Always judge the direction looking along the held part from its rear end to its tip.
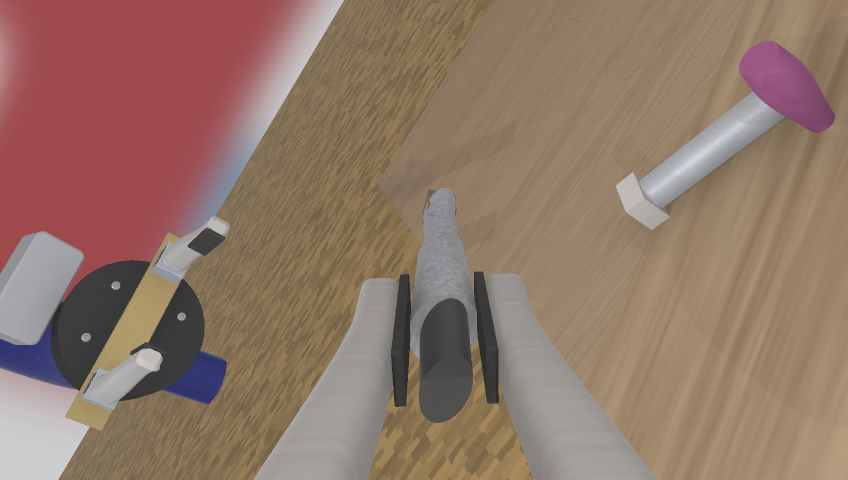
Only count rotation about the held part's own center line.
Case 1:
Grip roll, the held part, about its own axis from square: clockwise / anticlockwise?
clockwise

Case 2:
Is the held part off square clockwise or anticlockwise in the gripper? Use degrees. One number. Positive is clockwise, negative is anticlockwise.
16.3
